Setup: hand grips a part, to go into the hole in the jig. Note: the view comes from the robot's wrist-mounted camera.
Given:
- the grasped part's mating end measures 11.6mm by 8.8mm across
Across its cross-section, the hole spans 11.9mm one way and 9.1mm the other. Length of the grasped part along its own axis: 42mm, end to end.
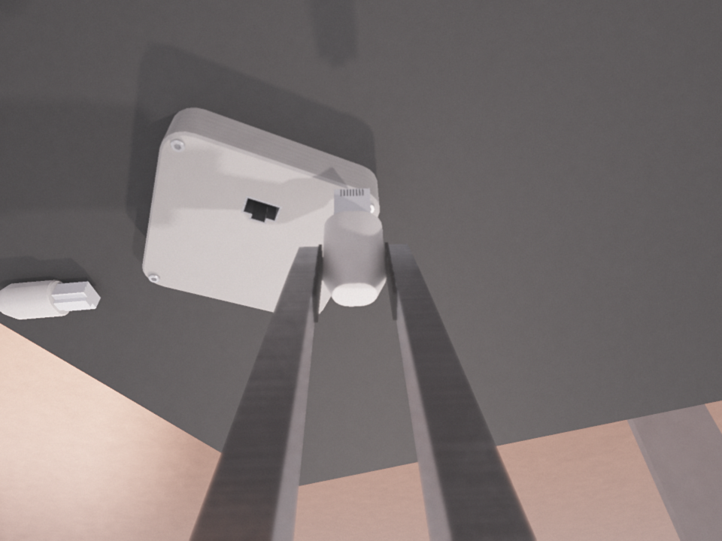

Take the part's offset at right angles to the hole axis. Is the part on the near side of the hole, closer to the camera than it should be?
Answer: Yes

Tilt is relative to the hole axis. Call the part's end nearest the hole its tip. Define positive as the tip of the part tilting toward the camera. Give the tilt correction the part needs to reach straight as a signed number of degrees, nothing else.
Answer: -2.0

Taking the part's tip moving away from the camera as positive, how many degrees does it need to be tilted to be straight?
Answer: 2.0°

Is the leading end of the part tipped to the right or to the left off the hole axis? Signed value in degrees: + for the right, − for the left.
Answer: -0.4

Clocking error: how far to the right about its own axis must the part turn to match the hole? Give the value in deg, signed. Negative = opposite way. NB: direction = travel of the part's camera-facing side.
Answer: 24.1

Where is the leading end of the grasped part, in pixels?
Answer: [352, 196]

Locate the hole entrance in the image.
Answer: [261, 209]

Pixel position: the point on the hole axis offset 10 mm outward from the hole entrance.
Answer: [258, 227]

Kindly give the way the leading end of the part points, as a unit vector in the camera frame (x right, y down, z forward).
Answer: [-0.03, -0.75, 0.66]

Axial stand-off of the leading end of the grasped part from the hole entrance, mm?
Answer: 11.3 mm

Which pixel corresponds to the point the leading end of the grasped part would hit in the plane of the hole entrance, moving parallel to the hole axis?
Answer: [351, 176]
